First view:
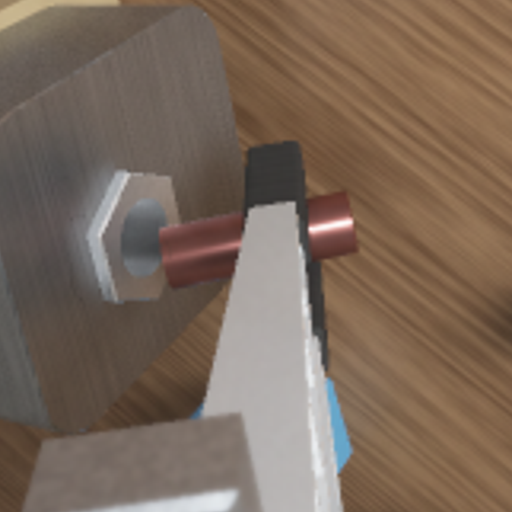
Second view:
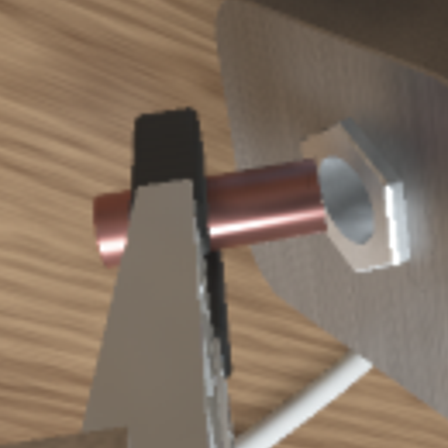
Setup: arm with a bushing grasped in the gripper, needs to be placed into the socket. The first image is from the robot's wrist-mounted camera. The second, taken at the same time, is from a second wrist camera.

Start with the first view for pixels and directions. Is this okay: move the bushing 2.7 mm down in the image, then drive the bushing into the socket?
No. That move goes the wrong way. Tilt the bushing's tail end 18° down in the image and 25° toward the camera, pivoting on its leading end. Shift the bushing 2.7 mm up in the image. Then slide it straight in.
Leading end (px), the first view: [167, 258]
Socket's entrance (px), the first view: [145, 237]
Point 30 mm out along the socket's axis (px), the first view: [320, 257]
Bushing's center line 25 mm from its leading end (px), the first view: [329, 225]
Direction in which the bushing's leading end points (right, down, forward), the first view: [-0.98, 0.20, 0.02]
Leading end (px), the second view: [321, 194]
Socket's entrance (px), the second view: [345, 200]
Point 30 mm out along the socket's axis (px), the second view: [142, 288]
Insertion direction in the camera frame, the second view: [0.86, -0.33, 0.40]
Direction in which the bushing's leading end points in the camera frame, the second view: [0.98, -0.17, -0.08]
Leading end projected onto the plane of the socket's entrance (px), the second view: [347, 183]
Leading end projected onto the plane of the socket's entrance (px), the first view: [145, 255]
